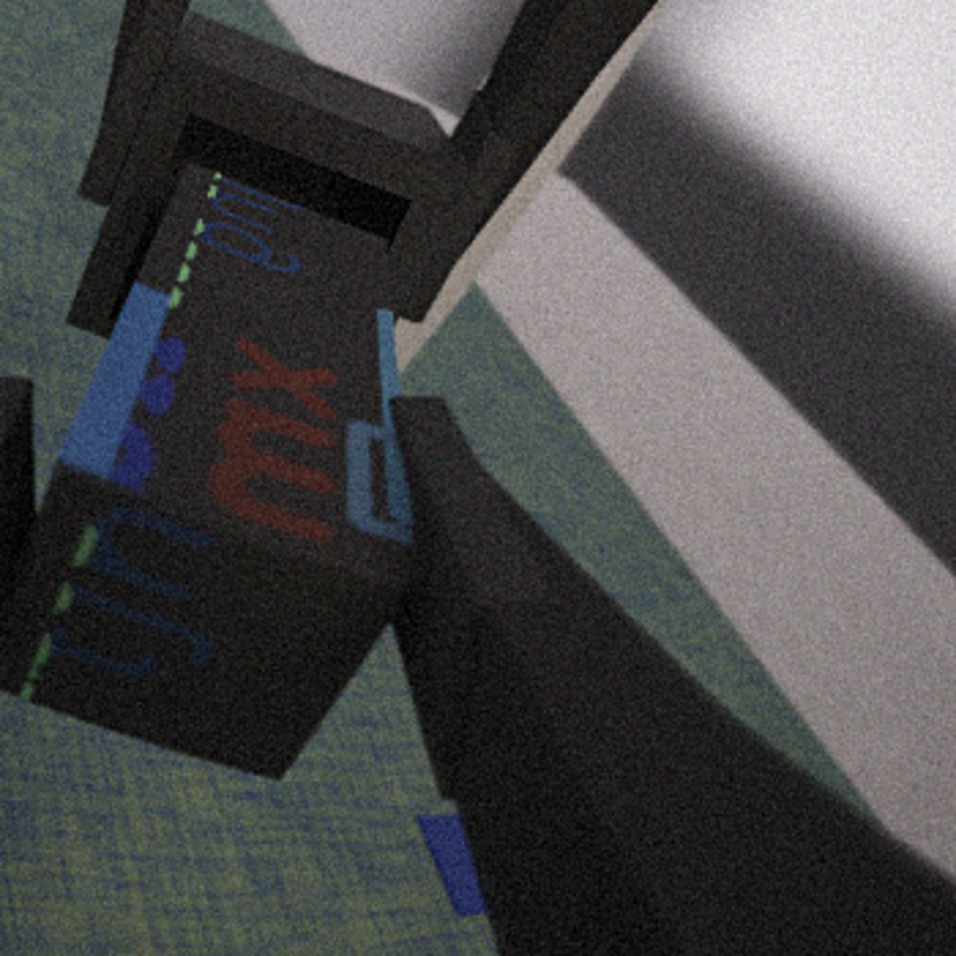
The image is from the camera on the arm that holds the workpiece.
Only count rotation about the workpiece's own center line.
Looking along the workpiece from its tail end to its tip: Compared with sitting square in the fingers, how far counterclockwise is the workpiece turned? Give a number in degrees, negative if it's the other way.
-18
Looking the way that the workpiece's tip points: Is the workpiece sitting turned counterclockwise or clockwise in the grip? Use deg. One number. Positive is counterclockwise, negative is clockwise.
-18
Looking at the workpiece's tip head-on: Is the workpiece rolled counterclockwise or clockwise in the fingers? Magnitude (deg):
18° counterclockwise
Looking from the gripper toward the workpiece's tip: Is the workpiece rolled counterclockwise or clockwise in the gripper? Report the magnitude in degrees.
18° clockwise
